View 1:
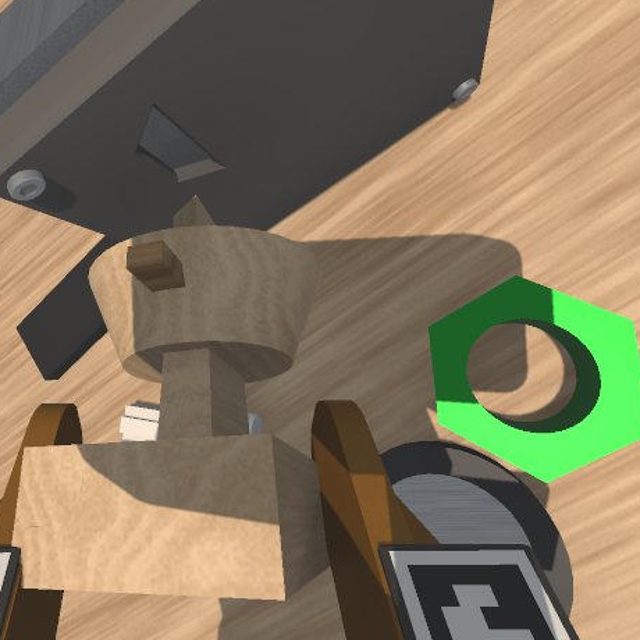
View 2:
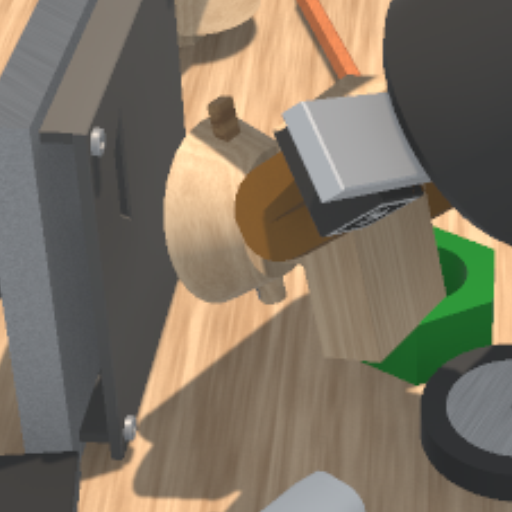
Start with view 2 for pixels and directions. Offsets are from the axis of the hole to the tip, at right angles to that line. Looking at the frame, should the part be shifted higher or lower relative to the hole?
Higher

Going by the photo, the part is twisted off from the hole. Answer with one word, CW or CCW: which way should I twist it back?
CCW

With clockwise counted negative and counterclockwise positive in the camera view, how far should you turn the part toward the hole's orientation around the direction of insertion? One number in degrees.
+9°

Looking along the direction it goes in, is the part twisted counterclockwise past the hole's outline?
No.

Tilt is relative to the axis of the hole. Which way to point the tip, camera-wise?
Toward the camera.

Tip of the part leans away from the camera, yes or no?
Yes

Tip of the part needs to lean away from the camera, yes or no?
No
